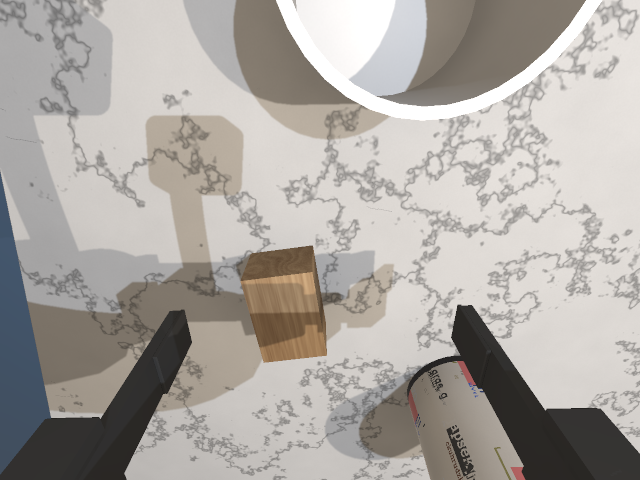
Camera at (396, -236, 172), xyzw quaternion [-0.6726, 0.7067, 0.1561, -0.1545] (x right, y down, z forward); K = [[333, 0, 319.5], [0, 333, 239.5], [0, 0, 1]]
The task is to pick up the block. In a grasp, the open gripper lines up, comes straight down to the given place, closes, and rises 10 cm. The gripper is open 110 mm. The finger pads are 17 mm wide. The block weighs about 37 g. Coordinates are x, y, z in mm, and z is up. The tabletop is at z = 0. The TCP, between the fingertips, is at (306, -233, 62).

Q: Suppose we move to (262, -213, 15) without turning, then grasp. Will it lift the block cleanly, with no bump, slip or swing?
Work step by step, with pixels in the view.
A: Open fingertips: (199, 333) and (382, 330)
Their height above the table: 15 mm
Way in: clear.
The fingers overlap it by 15 mm from their tips.
Width at the pads: 37 mm
Once gripped, the pads press on it head-on.
Weight: about 37 g
Center of mass: (288, 303), 22 mm horizontally from the middle of where it's gripped
The pads can hold that.
Answer: Yes

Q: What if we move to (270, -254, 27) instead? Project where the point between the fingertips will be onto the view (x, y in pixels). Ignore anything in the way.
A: (360, 330)

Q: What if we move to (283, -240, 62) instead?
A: (339, 364)
